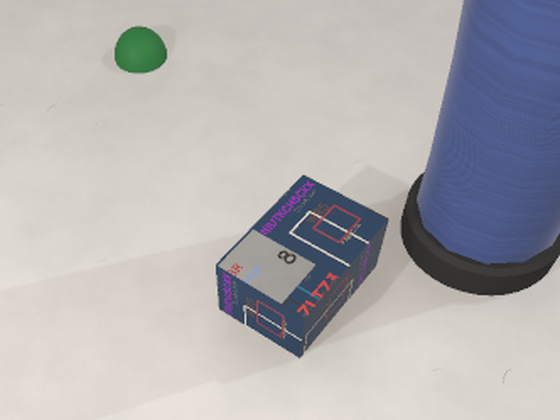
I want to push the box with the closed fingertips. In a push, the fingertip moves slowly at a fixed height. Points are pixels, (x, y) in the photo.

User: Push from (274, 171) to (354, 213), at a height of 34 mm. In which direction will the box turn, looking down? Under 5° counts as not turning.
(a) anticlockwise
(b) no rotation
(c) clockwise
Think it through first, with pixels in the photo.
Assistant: In the photo, it goes mostly right.
The center of mass is at (301, 265). Projected to the push's height, it's at (303, 246).
The push's line passes above the center of mass.
Pushing right, above the center of mass, turns it clockwise.
Answer: c
